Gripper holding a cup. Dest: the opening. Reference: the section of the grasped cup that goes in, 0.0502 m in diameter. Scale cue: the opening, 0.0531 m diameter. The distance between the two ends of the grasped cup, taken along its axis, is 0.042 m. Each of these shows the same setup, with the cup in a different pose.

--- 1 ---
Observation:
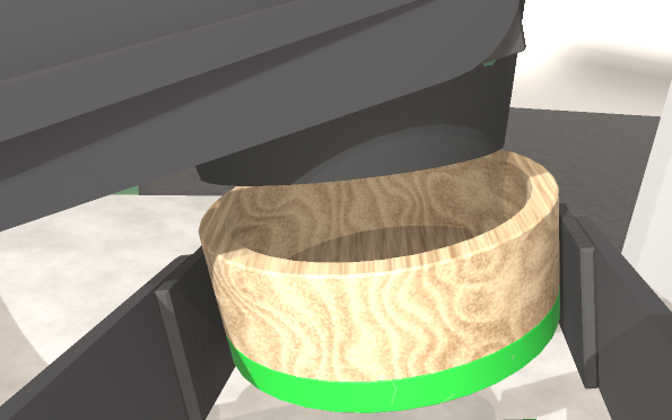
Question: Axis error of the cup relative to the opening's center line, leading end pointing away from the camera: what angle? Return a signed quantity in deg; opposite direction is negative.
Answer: -10
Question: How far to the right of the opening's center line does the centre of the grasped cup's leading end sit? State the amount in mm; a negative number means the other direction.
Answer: -3
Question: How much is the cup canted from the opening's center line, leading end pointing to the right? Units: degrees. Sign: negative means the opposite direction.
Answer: -1
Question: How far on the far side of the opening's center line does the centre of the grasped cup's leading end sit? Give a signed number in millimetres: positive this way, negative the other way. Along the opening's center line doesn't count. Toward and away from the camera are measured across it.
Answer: -1
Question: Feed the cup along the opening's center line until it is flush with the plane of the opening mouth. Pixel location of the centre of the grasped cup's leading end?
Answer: (360, 200)

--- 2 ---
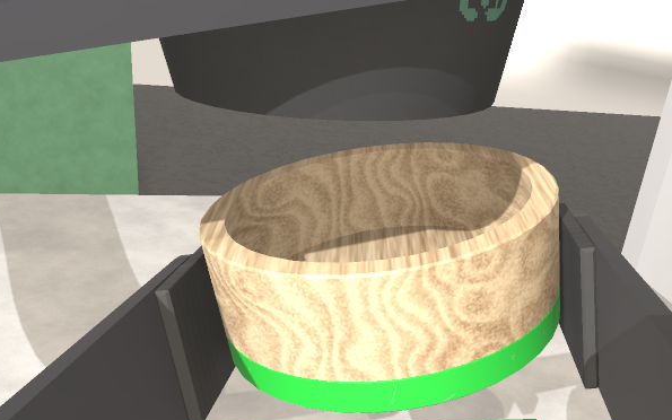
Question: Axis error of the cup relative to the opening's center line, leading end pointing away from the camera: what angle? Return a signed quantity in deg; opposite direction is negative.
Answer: -3
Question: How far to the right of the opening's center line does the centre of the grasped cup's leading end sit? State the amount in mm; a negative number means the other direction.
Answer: -4
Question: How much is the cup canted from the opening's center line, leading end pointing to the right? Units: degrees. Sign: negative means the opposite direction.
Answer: -9
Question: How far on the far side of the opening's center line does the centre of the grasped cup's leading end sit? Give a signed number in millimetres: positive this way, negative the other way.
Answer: 0
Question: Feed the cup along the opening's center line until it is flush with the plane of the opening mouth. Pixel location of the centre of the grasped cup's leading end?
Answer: (355, 199)

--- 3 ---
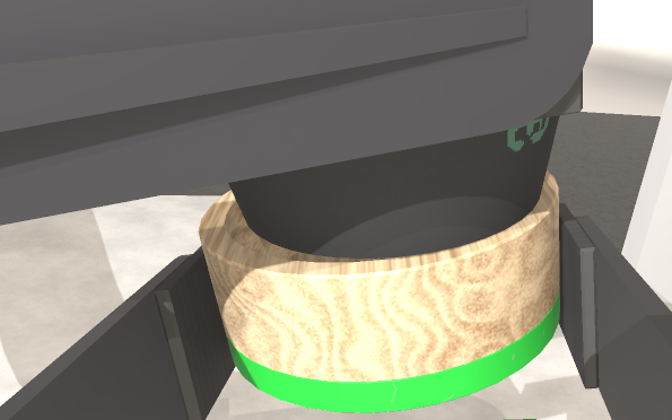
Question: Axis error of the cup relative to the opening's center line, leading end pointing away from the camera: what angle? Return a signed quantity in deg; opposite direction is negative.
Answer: 1
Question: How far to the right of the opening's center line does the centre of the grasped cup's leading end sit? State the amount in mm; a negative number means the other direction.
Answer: 2
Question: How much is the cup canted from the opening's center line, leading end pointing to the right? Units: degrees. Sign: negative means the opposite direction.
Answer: -2
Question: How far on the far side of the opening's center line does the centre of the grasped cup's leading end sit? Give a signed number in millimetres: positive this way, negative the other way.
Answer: -2
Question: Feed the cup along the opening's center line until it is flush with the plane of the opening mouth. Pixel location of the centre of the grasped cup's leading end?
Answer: (393, 199)

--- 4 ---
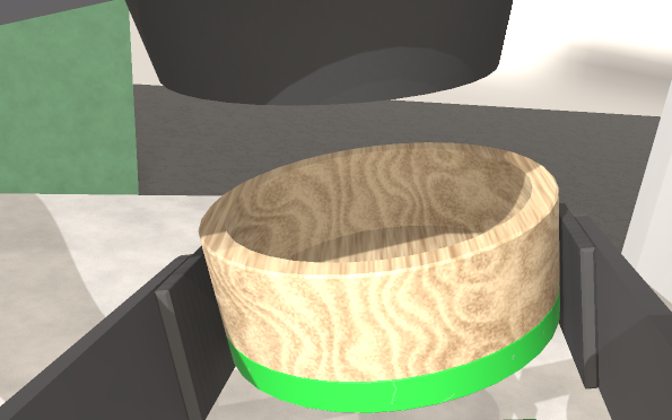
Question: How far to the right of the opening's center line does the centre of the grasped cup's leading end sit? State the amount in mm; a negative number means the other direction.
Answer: -4
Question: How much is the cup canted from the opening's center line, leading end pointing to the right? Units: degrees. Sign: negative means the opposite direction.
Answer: -4
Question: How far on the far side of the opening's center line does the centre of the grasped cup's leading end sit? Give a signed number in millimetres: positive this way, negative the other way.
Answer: -6
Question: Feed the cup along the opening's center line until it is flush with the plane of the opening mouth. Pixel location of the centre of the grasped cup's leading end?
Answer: (355, 211)

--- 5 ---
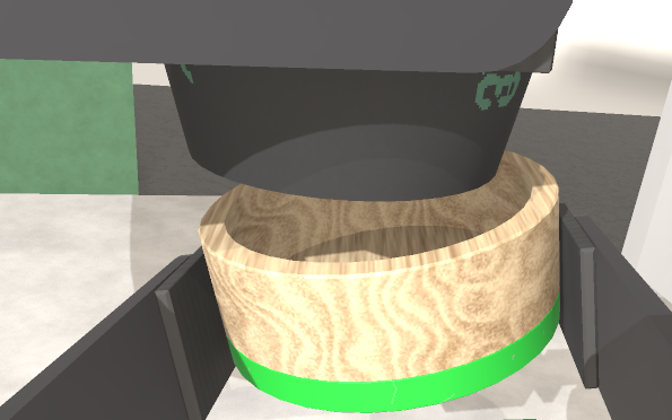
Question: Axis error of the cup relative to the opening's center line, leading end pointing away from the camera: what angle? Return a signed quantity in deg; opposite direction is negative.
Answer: -2
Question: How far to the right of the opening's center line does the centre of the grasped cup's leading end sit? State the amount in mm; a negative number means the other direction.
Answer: -4
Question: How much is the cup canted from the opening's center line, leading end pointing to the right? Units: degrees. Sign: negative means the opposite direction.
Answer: -11
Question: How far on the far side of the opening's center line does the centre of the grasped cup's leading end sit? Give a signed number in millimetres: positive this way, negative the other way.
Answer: -1
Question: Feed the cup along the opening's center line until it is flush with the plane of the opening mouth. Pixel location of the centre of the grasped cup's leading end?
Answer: (355, 201)

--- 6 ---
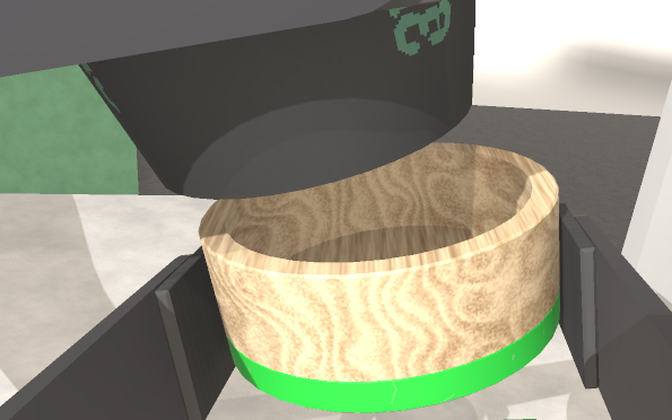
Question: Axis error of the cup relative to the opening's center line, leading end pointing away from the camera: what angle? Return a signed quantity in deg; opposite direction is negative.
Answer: 2
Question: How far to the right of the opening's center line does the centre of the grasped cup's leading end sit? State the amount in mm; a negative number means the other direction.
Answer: -9
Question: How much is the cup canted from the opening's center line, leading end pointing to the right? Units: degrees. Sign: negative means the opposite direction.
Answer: 6
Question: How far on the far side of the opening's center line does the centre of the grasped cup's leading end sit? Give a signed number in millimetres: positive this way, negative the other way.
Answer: -5
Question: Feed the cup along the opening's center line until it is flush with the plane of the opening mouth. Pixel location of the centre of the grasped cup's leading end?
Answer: (330, 212)

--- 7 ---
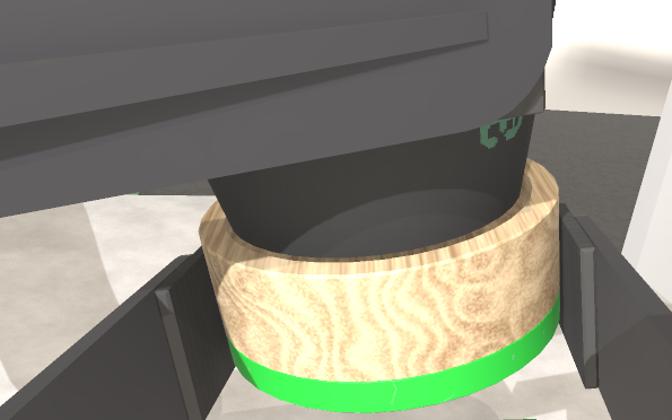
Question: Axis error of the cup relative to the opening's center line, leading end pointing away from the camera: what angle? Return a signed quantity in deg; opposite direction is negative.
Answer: 0
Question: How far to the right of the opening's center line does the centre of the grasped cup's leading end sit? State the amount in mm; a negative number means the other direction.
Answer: 0
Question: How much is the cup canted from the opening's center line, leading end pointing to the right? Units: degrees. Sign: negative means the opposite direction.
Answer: 0
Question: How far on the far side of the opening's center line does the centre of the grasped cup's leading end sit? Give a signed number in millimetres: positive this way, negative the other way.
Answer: 0
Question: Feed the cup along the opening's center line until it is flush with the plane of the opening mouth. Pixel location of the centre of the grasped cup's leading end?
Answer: (376, 196)

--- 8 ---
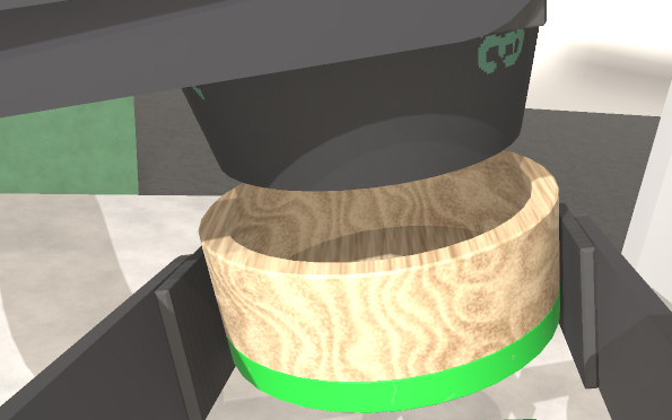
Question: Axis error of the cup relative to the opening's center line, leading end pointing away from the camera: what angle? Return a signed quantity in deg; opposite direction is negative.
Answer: 0
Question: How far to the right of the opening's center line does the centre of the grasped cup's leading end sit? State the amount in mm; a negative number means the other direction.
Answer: 0
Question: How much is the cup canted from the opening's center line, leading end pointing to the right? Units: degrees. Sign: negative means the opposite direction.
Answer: 0
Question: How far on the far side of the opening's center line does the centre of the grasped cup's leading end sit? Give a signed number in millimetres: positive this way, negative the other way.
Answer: 0
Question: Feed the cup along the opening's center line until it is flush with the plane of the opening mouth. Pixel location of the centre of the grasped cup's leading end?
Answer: (378, 196)
